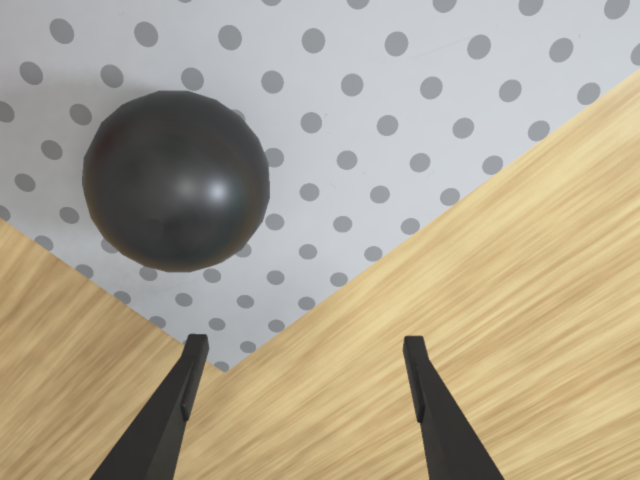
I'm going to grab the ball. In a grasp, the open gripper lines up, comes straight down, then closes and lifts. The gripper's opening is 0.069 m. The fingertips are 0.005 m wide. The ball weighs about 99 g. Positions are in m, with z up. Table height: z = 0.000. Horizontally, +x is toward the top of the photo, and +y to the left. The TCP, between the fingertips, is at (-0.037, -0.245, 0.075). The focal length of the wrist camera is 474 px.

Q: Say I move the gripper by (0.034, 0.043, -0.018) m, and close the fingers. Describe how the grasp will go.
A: It slips out of the fingers as they lift.

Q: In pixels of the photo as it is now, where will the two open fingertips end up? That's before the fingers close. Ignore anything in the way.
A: (85, 234) and (281, 235)

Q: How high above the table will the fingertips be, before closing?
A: 0.058 m
